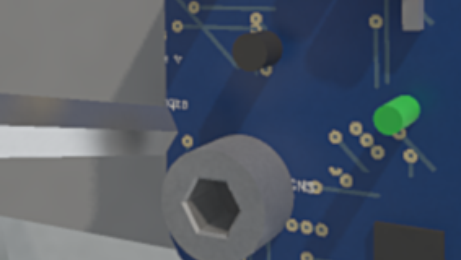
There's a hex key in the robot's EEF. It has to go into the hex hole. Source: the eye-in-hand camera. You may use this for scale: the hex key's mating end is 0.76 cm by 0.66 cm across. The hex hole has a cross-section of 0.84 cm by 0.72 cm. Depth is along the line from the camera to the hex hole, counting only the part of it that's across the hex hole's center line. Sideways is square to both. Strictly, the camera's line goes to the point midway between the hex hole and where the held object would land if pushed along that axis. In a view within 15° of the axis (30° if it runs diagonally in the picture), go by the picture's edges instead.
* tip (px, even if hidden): (156, 129)
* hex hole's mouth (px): (211, 207)
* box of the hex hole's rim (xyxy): [186, 179, 237, 235]
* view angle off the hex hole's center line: 32 degrees
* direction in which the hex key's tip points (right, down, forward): [0.51, 0.19, 0.84]
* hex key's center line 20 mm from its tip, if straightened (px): (69, 160)
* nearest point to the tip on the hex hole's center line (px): (208, 208)
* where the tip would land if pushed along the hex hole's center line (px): (158, 128)

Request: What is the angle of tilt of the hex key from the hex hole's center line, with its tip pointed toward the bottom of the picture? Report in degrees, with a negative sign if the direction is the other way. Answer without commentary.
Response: 10

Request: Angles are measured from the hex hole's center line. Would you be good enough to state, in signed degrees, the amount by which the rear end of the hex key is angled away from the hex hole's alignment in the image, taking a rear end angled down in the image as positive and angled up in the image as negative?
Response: -10°

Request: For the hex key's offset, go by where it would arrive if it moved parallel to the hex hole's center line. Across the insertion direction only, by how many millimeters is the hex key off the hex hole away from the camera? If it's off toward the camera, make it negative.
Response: +2.7 mm

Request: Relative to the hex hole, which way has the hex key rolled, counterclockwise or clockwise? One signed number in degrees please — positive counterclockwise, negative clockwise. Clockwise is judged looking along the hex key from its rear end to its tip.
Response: 1
